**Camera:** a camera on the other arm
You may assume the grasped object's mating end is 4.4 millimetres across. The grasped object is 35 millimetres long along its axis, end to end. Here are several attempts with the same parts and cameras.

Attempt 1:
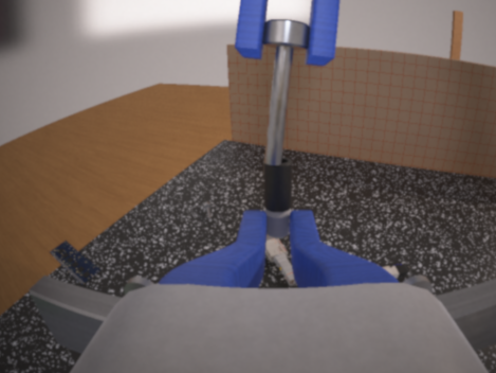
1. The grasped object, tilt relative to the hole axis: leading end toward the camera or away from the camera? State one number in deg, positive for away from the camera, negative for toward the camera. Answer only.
-1
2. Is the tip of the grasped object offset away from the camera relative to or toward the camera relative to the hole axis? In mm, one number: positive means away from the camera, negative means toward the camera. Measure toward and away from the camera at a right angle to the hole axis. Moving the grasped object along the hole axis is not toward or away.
-4
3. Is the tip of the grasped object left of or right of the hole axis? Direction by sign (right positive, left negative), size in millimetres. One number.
-1
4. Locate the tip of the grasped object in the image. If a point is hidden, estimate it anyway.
[272, 162]

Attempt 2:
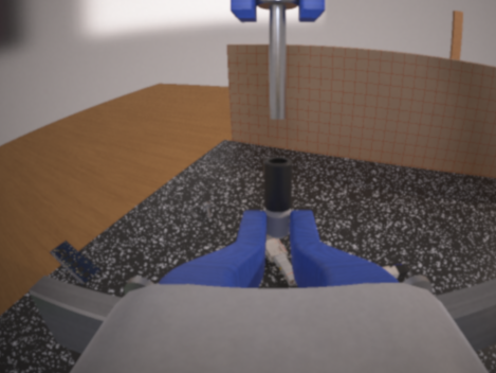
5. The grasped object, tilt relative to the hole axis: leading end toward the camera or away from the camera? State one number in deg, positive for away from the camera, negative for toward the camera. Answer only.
0
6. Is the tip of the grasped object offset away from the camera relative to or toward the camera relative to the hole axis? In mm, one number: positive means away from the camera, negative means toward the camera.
0
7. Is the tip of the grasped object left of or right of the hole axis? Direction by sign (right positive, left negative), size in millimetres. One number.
0
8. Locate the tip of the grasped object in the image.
[277, 117]
